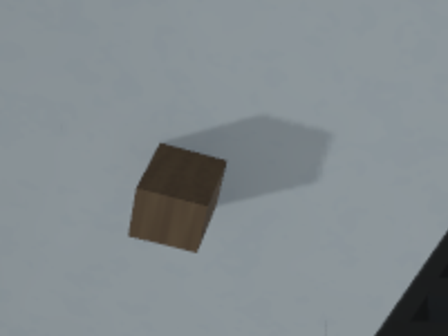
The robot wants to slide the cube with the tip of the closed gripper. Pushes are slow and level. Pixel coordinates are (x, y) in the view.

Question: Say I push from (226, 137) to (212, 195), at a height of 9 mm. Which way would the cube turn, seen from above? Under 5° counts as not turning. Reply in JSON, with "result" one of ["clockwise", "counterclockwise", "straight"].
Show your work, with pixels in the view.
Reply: In the view, it goes mostly down.
The center of mass is at (178, 197). Projected to the push's height, it's at (180, 193).
The push's line passes right of the center of mass.
Pushing down, right of the center of mass, turns it clockwise.
Answer: {"result": "clockwise"}
